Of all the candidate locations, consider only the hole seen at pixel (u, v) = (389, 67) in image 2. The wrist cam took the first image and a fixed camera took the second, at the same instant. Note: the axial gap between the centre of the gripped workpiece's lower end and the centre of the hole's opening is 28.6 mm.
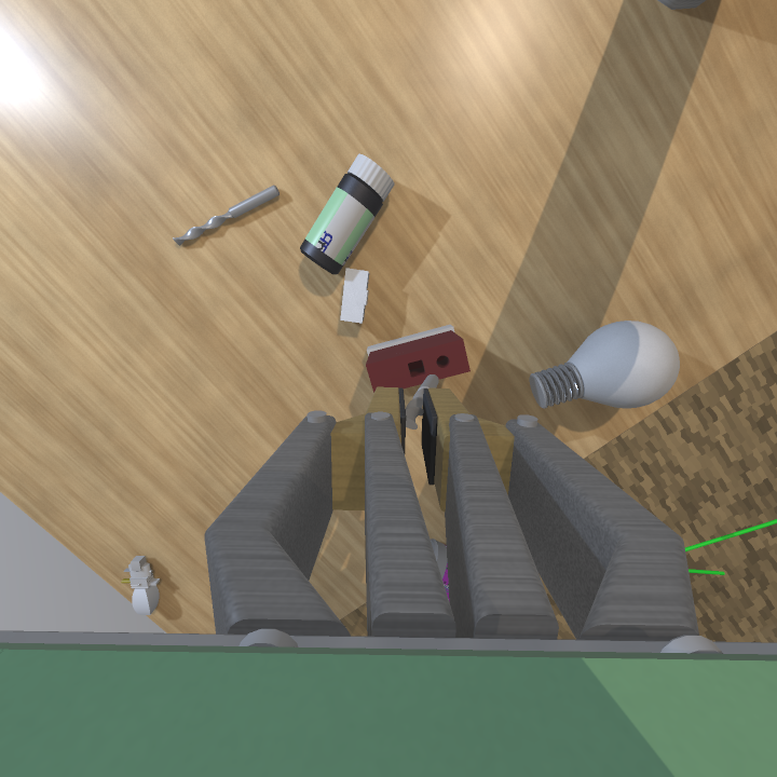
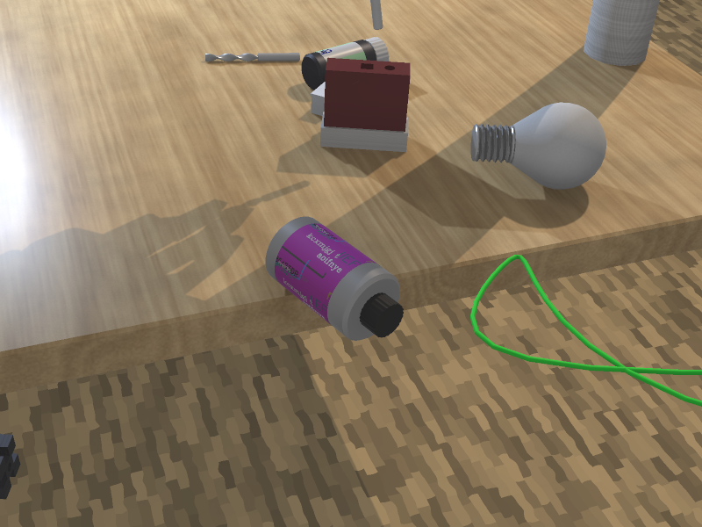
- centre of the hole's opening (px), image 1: x=442, y=361
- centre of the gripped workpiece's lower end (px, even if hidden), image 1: x=432, y=380
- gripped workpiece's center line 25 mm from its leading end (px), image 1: x=427, y=389
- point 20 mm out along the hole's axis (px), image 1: x=448, y=369
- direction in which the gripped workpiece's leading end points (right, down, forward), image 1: [0.20, -0.16, 0.97]
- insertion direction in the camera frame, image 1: [0.00, -0.24, 0.97]
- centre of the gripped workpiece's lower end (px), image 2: x=378, y=28
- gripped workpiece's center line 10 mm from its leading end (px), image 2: x=376, y=13
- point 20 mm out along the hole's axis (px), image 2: x=391, y=40
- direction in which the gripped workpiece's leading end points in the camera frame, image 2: [0.12, 0.87, 0.48]
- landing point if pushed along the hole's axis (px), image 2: x=375, y=67
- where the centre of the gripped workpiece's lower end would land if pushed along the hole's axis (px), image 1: x=427, y=368

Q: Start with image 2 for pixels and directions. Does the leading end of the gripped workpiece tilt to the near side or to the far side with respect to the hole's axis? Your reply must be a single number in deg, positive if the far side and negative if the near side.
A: -8

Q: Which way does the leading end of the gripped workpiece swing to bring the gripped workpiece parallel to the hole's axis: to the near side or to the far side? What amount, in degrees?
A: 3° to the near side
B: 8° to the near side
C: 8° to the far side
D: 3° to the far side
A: C

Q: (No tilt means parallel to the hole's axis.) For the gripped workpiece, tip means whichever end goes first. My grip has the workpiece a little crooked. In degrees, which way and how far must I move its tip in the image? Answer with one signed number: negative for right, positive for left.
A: 10°

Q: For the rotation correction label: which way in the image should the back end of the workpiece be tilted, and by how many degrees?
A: Right, 10°

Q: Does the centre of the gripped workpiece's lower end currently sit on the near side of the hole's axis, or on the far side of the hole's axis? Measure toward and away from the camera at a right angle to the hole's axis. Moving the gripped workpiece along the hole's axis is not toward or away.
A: near side

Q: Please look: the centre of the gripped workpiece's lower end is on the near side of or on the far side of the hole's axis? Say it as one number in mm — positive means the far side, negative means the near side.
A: -1.5

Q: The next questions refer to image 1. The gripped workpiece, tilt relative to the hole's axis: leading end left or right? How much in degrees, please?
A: 11° right

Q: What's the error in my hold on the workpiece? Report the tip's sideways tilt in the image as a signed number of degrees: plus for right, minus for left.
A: 11°
